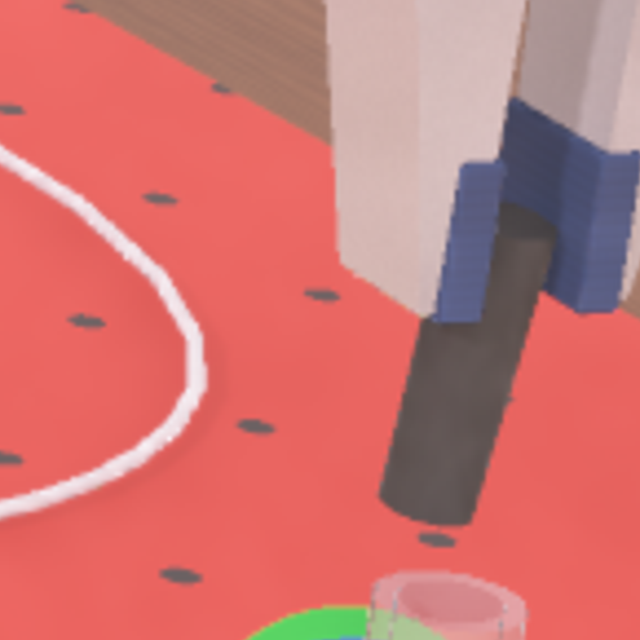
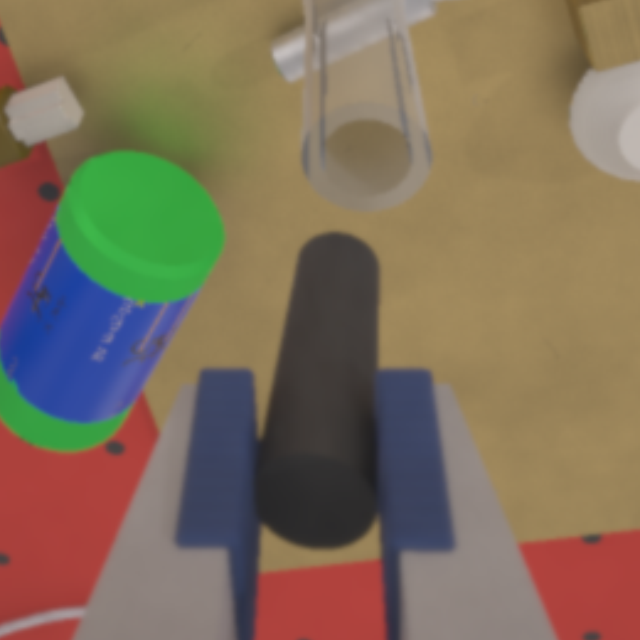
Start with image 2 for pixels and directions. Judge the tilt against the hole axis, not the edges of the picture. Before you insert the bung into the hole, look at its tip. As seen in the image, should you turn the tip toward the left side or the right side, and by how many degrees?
The left side, 5 degrees
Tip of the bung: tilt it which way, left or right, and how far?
5° to the left
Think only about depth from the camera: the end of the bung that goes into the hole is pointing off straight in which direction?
Away from the camera
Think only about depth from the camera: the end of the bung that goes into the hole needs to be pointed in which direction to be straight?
Toward the camera
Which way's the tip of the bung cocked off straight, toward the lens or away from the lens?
Away
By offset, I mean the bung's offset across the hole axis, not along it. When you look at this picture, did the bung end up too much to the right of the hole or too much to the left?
left
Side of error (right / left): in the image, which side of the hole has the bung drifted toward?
Left
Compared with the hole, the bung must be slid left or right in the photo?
Right
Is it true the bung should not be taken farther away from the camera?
Yes
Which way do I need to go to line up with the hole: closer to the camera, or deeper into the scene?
Closer to the camera.
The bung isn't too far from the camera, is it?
Yes, it is.
